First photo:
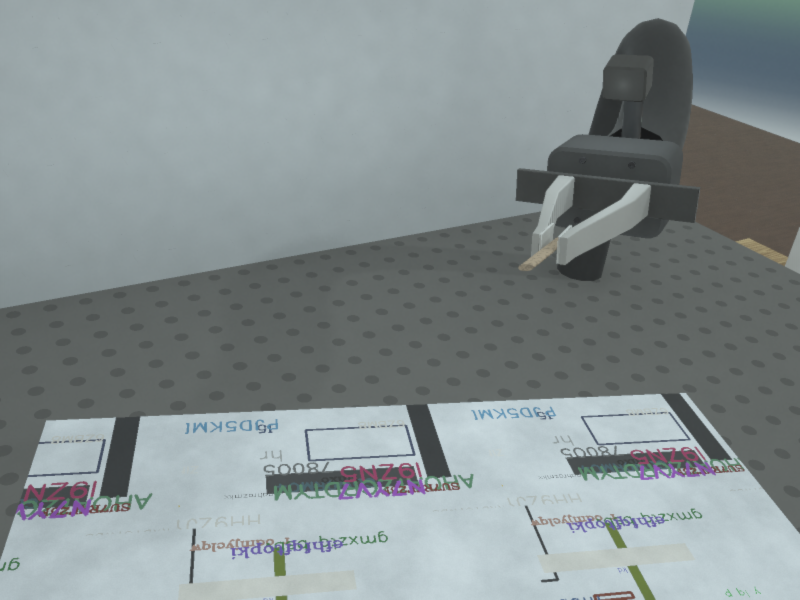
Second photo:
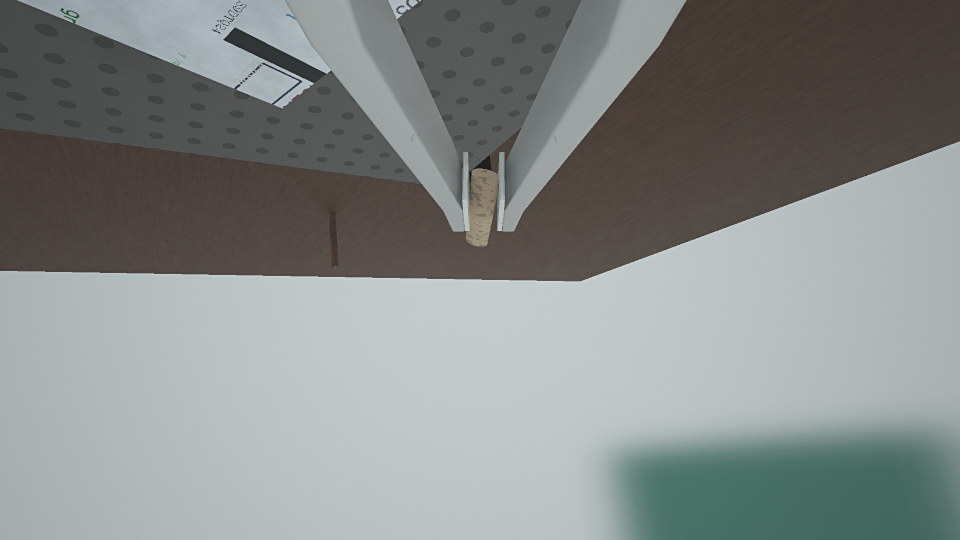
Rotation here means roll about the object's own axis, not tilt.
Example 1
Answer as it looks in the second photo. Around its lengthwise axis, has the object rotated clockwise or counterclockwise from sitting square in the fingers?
Clockwise

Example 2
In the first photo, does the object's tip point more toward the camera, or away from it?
Toward

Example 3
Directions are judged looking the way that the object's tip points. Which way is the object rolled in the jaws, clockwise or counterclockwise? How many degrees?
Clockwise, 15°

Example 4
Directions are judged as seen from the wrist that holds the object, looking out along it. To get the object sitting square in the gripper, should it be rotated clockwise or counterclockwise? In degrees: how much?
Counterclockwise, 15°
